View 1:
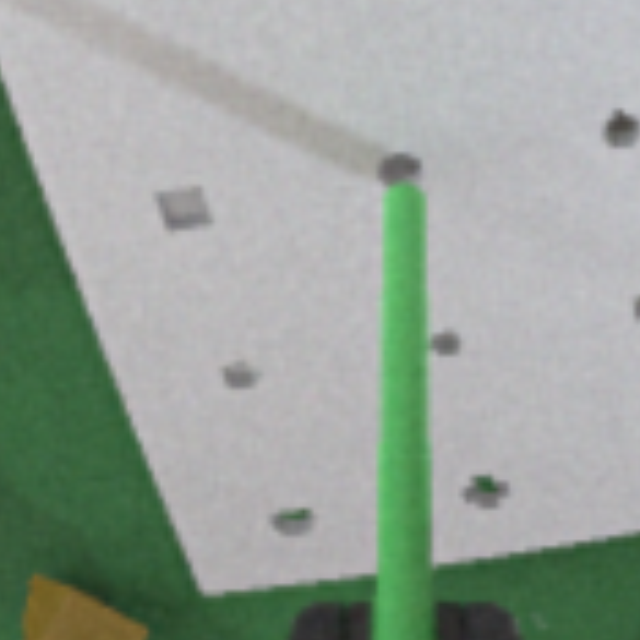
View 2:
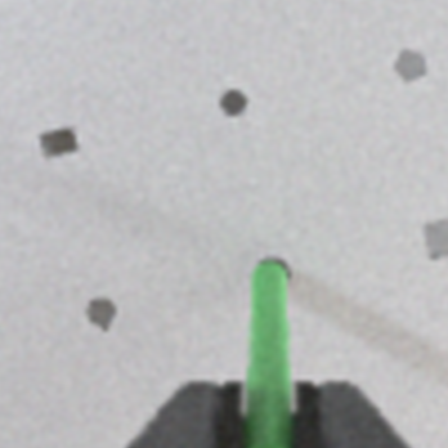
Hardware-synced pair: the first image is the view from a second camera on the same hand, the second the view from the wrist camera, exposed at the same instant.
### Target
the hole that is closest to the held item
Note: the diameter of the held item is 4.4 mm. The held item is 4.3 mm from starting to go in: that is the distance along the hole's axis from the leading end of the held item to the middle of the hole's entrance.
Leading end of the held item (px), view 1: (404, 200)
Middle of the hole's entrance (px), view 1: (400, 173)
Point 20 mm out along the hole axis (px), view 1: (398, 287)
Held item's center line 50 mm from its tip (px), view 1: (404, 550)
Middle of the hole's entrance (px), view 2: (272, 274)
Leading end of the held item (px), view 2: (268, 278)
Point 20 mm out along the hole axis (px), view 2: (273, 314)
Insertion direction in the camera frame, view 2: [-0.01, -0.29, 0.96]
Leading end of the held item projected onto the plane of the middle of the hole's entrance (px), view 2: (268, 270)
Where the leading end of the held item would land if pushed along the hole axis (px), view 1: (405, 177)
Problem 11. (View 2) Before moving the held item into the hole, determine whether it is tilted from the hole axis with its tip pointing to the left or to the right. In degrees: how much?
Right, 0.4°
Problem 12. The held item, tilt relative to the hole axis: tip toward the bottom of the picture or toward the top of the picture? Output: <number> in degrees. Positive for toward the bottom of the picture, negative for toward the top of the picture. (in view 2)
0.6
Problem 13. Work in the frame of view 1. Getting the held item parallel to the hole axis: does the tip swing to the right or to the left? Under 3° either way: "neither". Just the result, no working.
neither
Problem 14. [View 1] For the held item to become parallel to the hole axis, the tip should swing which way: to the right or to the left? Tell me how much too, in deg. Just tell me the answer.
Right, 0.5°
